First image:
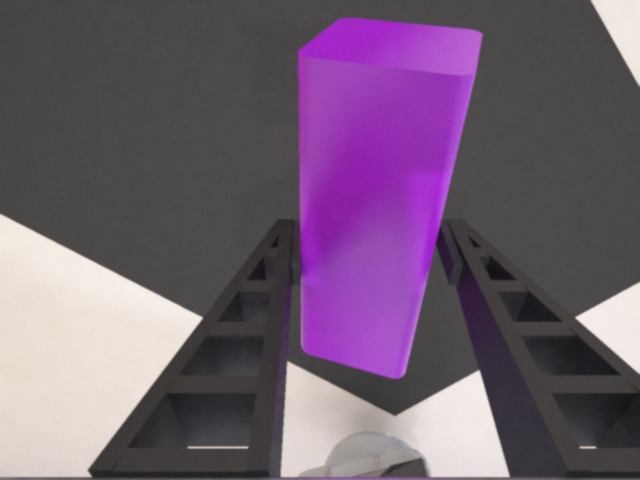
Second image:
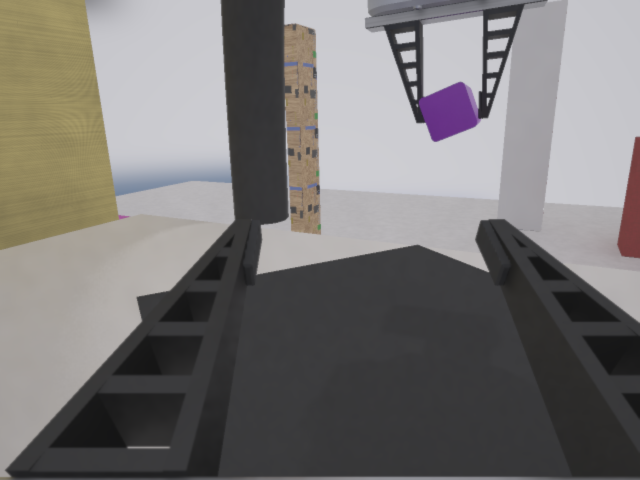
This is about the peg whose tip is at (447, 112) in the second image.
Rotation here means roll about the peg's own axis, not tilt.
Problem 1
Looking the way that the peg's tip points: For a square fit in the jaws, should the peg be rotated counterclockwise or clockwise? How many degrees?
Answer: 18° counterclockwise
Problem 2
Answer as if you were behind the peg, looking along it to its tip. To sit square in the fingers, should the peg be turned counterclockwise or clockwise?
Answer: Counterclockwise
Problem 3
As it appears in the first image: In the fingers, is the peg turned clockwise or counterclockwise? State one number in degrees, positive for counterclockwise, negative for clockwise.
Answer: -18
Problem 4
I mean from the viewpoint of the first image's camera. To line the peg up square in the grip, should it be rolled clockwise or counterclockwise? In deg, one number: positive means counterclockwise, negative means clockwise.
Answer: 18
